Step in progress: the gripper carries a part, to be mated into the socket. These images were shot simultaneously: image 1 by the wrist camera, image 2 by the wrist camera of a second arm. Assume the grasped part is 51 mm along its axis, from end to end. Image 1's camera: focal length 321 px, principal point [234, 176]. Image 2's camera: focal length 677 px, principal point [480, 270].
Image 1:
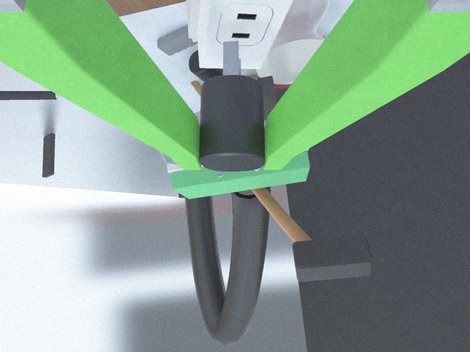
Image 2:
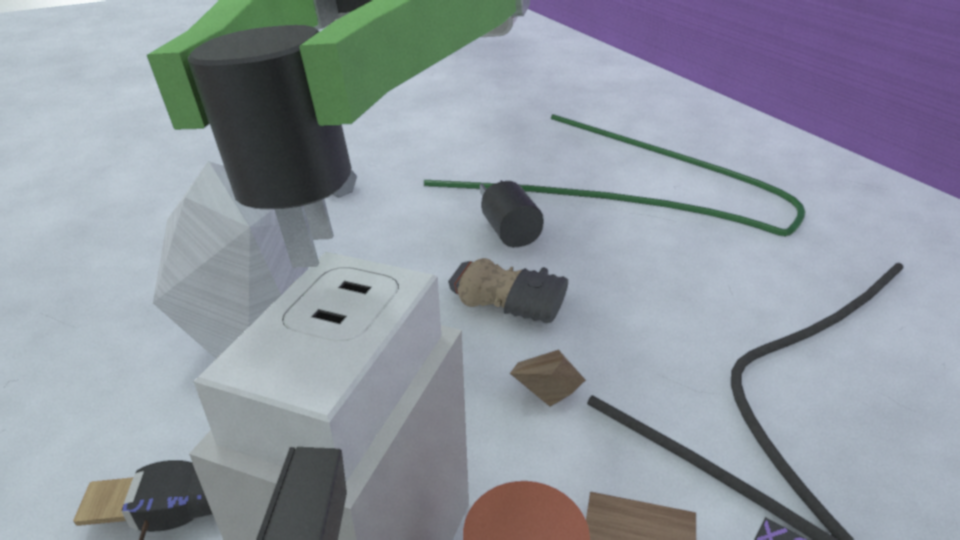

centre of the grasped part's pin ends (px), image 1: [232, 51]
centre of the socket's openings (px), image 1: [243, 26]
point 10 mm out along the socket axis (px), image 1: [245, 46]
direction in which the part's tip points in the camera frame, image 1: [0.00, -0.97, 0.22]
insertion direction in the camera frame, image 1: [-0.09, -0.97, 0.21]
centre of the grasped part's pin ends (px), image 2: [314, 252]
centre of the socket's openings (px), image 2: [342, 301]
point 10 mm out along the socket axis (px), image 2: [336, 269]
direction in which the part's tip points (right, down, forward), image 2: [0.10, 0.83, 0.55]
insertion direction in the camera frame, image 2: [0.02, 0.82, 0.58]
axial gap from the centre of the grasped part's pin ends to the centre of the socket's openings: 13.0 mm
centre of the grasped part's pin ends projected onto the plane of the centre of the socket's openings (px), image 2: [322, 294]
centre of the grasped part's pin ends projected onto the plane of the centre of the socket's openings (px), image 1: [229, 24]

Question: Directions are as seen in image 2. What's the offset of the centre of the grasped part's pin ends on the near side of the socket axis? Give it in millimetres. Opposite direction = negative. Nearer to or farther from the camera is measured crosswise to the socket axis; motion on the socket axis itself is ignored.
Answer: -4.5

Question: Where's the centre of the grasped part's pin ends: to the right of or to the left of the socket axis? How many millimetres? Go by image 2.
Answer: 4.6 mm left

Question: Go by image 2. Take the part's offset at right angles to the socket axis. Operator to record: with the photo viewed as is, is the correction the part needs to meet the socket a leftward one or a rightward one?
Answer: Rightward

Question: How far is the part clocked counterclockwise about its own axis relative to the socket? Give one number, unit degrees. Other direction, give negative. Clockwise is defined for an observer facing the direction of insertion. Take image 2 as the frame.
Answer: 16

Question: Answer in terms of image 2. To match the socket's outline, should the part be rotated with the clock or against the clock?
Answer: with

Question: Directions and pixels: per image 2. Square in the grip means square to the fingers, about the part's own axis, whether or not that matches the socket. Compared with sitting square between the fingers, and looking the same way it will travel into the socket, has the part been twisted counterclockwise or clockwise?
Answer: counterclockwise

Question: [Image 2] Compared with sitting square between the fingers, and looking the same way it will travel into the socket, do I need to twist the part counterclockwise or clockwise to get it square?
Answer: clockwise

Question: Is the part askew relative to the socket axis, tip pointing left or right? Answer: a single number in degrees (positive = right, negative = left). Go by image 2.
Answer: 4

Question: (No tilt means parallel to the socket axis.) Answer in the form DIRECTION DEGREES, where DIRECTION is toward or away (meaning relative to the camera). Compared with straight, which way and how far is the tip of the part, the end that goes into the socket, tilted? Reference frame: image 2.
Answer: toward 3

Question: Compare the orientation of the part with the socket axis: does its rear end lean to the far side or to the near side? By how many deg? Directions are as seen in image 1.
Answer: 1° to the near side
